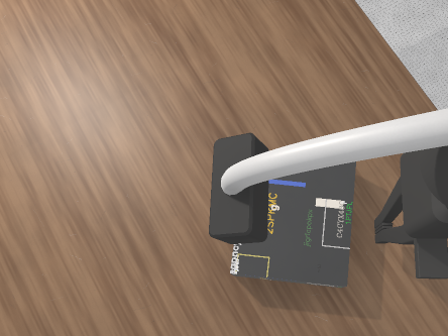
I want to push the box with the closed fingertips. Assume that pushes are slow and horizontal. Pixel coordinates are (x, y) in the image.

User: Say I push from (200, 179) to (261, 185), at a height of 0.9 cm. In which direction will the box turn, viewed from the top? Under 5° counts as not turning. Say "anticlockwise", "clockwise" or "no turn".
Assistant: clockwise
